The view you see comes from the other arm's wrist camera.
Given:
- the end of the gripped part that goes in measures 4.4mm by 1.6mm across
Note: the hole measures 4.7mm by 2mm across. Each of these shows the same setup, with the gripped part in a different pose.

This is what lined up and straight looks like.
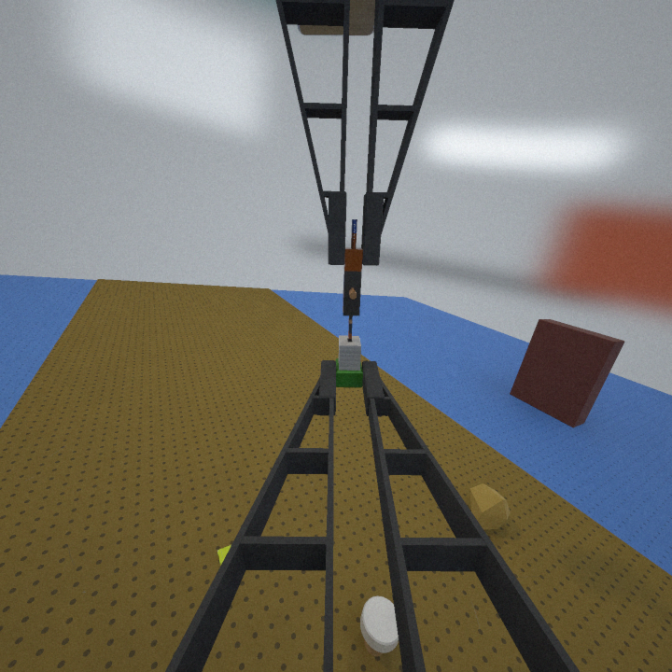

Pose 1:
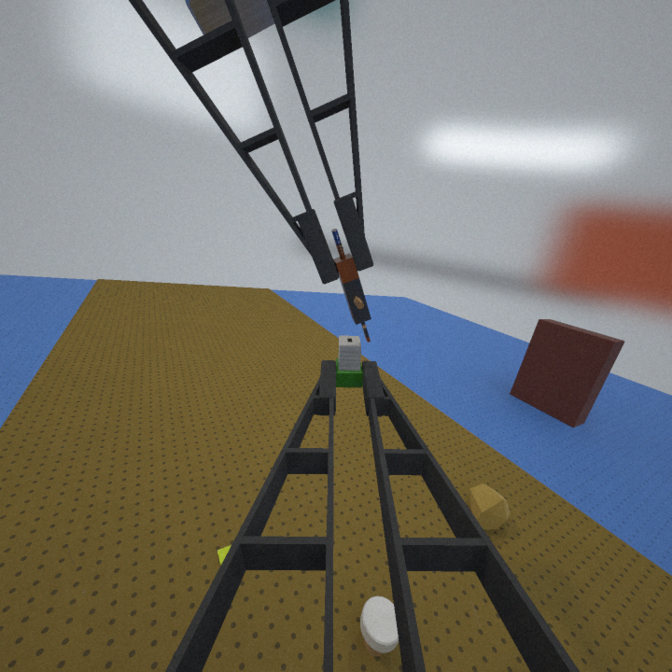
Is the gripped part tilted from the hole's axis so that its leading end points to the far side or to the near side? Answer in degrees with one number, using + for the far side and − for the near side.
10
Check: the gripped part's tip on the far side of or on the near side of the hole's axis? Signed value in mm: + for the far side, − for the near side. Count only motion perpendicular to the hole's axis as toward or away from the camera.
-0.4
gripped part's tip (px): [368, 340]

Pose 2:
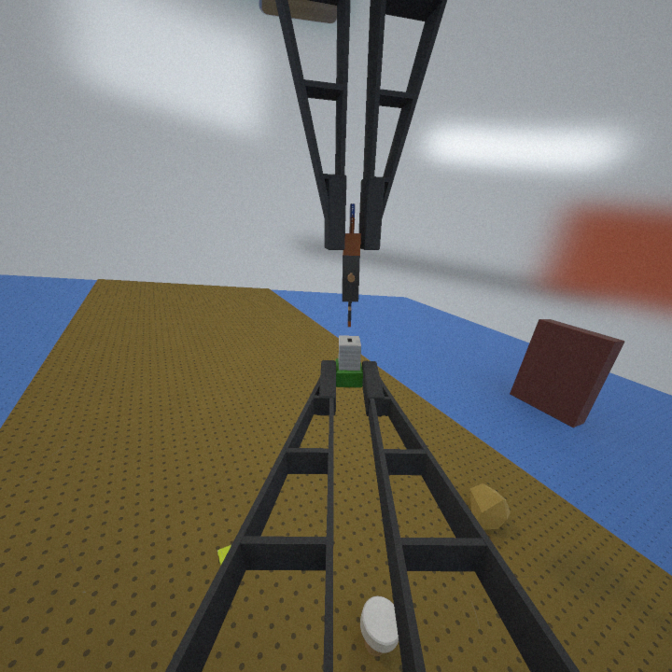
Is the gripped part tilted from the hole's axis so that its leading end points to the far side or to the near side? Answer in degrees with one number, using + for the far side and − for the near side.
-6
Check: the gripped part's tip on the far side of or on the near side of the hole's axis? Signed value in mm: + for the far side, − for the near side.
-1.1
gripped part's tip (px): [349, 326]

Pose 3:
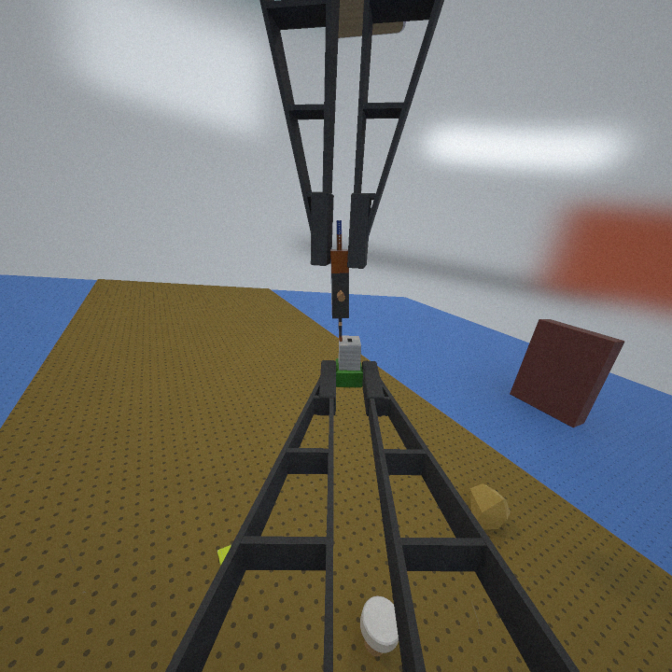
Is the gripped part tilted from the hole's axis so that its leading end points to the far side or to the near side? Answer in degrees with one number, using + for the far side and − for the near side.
0
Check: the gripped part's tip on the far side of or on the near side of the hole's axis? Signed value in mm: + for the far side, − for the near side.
-2.6
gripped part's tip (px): [340, 340]

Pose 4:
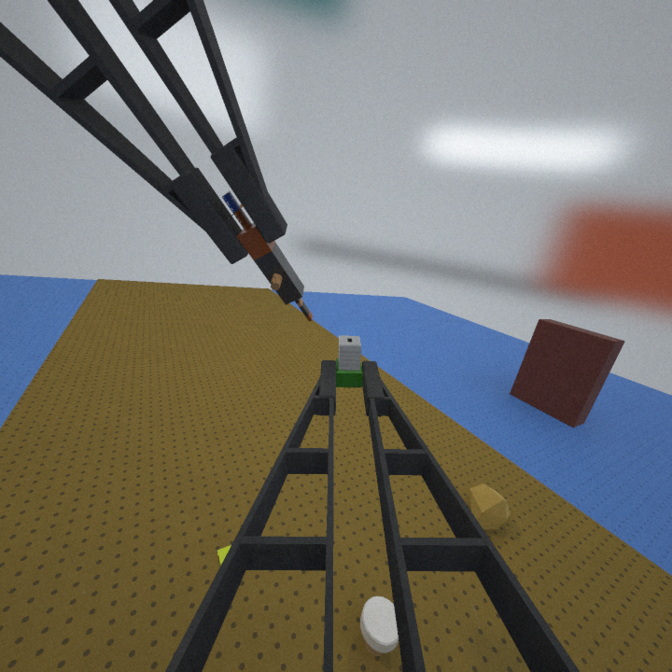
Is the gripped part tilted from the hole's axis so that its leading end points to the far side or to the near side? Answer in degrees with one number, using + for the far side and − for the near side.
17
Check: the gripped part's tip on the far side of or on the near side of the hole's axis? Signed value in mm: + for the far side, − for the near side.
-18.9
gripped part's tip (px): [310, 318]

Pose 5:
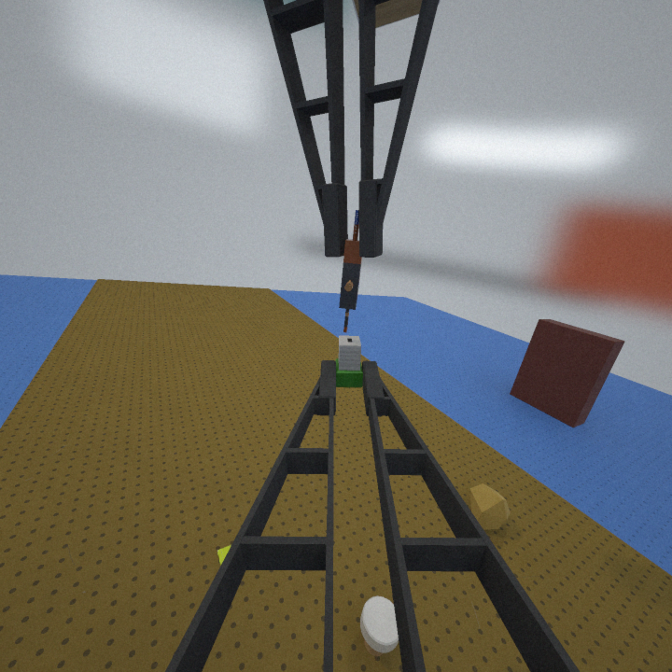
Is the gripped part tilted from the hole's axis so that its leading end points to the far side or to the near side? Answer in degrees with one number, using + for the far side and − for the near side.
0
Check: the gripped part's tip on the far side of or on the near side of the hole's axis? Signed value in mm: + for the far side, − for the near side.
-1.2
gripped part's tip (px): [345, 331]

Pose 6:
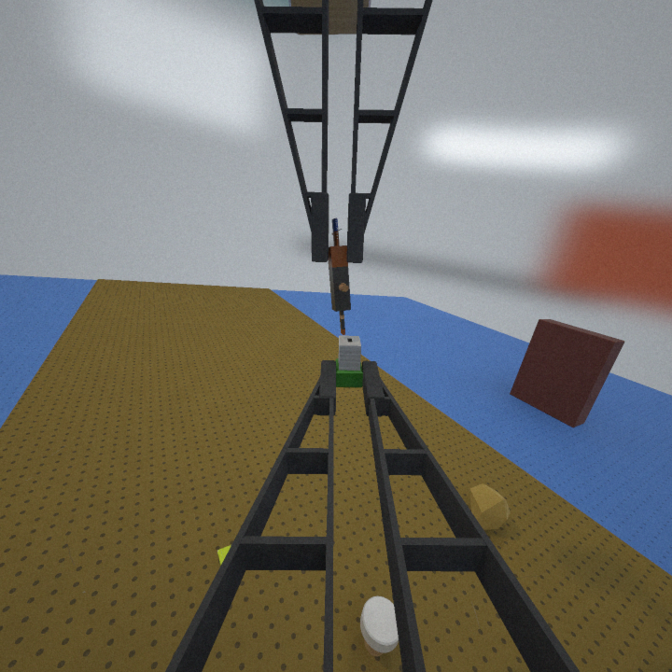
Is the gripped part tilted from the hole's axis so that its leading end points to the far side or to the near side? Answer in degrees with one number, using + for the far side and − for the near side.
-7
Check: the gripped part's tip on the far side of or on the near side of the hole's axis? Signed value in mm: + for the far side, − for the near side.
3.0
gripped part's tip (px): [343, 334]

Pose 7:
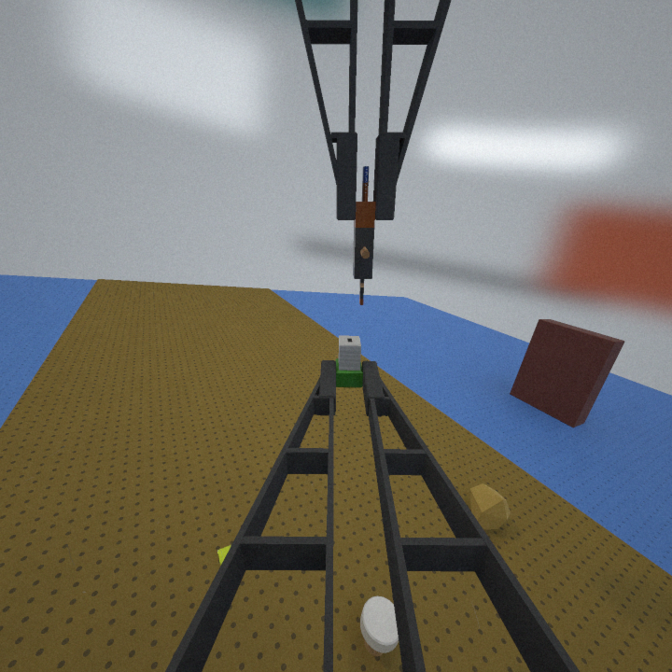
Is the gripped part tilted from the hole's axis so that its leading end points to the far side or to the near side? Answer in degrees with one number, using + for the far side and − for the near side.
4
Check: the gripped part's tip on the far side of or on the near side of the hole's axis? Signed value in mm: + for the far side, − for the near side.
-5.5
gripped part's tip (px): [361, 303]
